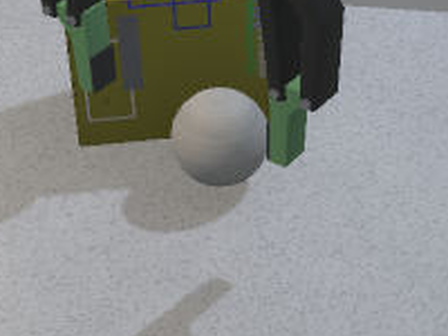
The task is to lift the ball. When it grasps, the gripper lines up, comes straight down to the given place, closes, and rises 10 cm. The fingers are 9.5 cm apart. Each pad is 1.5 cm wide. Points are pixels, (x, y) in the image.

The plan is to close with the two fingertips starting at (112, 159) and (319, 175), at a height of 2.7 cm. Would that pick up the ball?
No.
